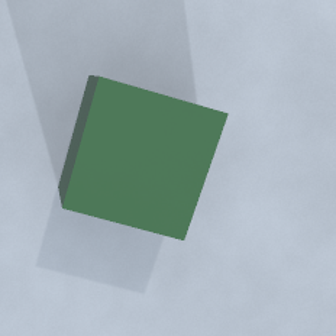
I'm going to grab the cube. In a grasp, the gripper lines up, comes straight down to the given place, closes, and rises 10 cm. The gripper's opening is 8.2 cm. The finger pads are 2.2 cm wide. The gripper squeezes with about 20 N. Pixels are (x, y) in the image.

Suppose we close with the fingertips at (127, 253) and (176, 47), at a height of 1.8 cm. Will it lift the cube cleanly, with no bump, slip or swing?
Yes
